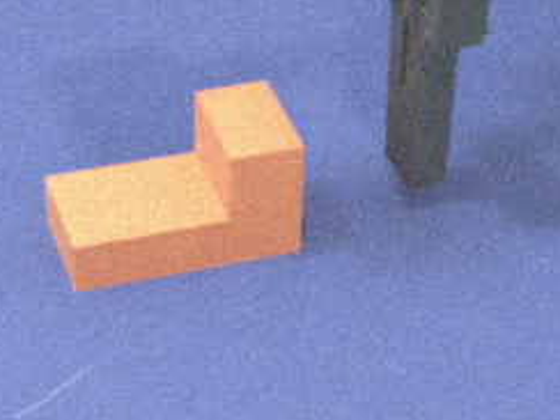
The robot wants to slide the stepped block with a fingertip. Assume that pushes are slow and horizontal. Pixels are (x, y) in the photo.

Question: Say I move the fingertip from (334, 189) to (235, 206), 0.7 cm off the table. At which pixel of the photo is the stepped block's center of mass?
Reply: (195, 195)

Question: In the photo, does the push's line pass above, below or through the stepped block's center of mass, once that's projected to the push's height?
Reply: Through it

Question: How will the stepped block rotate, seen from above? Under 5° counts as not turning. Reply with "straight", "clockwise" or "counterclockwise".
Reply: straight
